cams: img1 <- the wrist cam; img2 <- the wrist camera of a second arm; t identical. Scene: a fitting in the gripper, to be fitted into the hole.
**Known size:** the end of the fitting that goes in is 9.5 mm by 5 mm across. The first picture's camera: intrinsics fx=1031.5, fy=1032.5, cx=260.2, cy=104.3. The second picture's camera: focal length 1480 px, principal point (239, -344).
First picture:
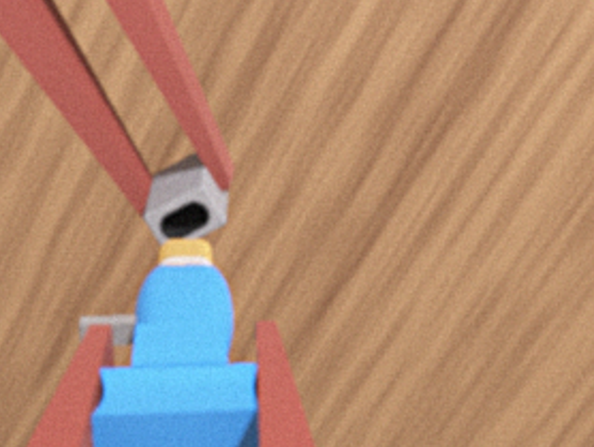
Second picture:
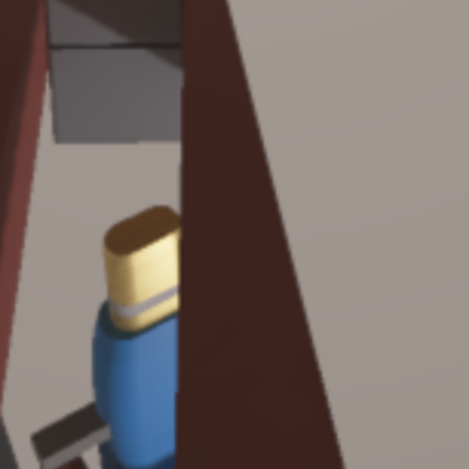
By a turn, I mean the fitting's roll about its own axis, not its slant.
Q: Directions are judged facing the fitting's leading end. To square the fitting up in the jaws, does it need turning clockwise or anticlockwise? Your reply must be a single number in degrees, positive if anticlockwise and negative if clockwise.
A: 0.0
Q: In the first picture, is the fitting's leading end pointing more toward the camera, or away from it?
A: away
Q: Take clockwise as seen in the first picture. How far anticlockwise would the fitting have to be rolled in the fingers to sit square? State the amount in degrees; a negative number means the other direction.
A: 0.0
